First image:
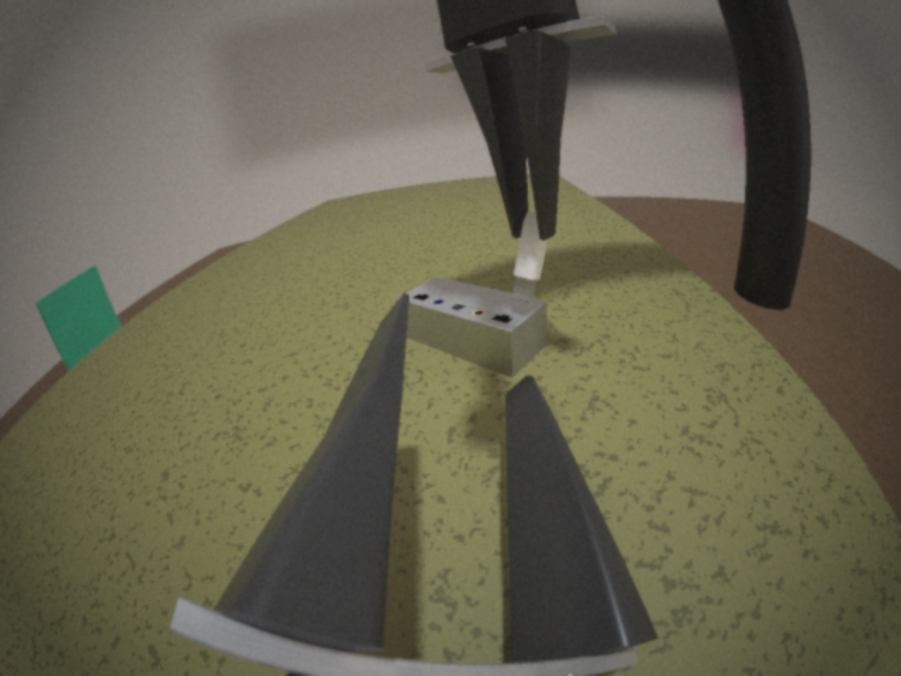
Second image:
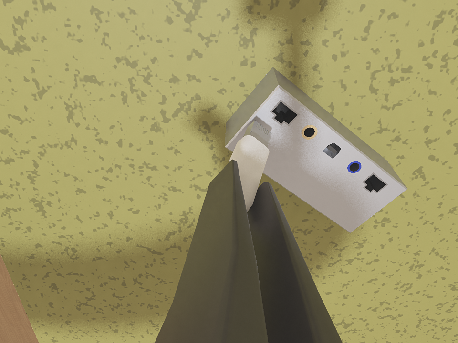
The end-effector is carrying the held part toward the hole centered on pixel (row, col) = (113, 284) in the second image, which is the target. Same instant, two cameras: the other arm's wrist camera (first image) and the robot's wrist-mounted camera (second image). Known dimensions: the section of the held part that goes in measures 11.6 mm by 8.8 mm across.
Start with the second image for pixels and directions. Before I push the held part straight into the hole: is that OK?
No. Tilt the held part's rear end 18 degrees to the right and 8 degrees toward the viewer, pivoting on its leading end. Move the held part 14.7 mm to the right and 2.3 mm toward the viewer. Then guide it straight in.
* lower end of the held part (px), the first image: [521, 300]
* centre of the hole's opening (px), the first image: [501, 319]
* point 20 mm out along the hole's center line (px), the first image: [499, 290]
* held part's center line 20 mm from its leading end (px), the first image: [528, 269]
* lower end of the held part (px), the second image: [259, 130]
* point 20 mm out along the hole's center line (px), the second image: [289, 128]
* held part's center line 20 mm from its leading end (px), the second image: [250, 154]
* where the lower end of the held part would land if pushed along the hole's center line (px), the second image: [258, 123]
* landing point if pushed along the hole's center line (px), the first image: [522, 313]

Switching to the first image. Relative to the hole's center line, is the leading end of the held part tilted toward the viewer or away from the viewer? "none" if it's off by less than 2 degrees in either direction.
toward

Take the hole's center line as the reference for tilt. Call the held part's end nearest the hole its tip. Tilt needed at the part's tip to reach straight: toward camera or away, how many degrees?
Away, 13°

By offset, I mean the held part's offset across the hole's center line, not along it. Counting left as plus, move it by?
13.3 mm

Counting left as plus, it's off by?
-13.3 mm

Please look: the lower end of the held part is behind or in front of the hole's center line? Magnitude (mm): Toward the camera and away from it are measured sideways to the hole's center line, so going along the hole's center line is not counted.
6.7 mm behind

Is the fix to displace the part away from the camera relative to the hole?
No
